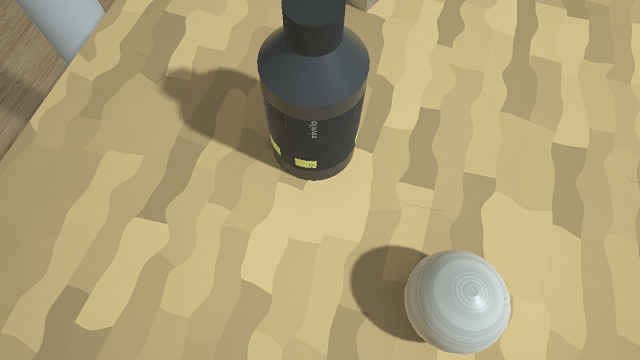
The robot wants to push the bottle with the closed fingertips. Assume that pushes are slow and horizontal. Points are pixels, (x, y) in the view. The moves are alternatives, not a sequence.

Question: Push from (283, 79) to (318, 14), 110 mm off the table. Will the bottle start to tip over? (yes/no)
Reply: yes

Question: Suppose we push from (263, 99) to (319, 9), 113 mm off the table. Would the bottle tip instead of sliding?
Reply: Yes
